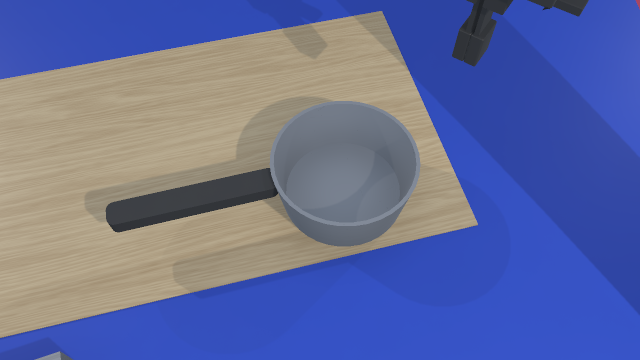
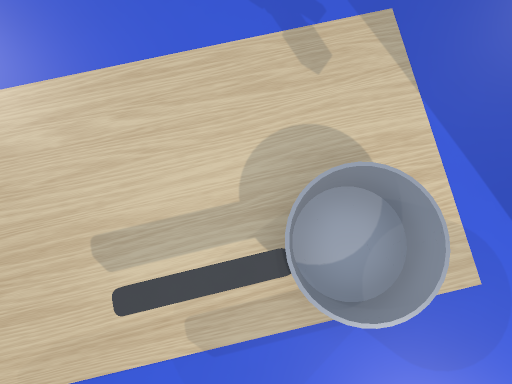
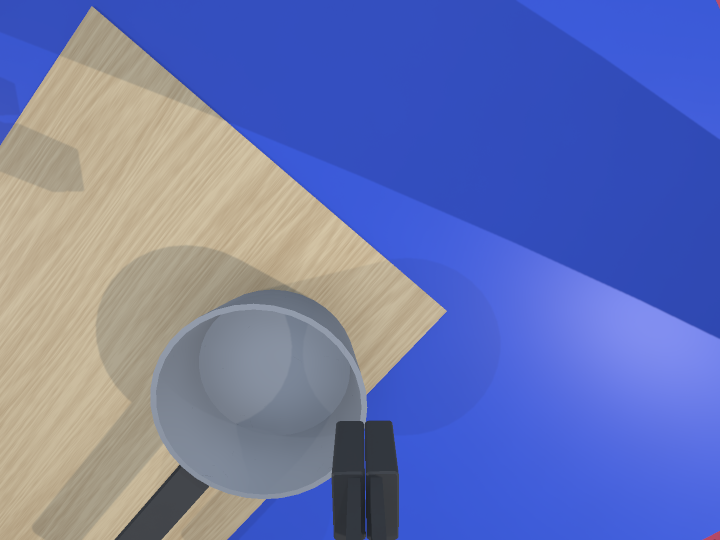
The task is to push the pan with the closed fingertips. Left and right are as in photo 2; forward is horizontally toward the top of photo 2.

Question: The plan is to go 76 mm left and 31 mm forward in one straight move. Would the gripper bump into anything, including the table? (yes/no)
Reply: no
